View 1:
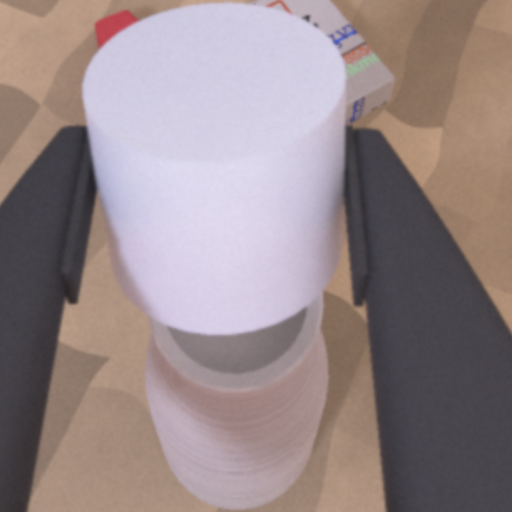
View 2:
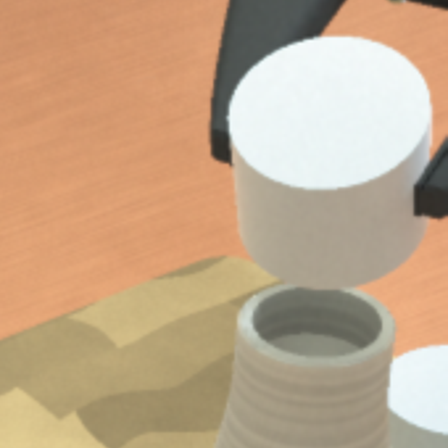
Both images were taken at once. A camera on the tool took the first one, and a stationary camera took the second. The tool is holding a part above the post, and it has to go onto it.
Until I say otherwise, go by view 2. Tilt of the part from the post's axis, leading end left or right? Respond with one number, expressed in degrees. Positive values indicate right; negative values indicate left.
5
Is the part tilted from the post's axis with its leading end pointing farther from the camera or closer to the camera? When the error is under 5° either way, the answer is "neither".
Farther
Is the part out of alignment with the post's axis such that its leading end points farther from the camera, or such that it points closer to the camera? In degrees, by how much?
21° farther
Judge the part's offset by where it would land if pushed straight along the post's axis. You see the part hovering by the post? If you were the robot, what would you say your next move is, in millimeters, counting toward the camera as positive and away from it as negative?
-1.0 mm
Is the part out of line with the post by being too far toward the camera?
Yes
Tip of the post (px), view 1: (235, 296)
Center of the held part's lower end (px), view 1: (226, 236)
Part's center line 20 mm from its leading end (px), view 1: (218, 131)
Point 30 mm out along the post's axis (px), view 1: (234, 225)
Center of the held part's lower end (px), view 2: (332, 216)
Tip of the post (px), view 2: (316, 321)
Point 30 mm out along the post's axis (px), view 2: (331, 186)
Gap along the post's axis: 24.3 mm
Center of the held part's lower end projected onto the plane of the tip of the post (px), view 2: (321, 324)
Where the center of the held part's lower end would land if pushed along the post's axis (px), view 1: (228, 293)
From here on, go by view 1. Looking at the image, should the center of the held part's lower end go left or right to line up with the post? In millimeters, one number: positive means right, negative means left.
1.2
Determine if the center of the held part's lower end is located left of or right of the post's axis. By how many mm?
1.2 mm left
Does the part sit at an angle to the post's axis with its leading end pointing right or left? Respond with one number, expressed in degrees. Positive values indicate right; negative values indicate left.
2
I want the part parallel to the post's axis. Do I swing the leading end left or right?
Left
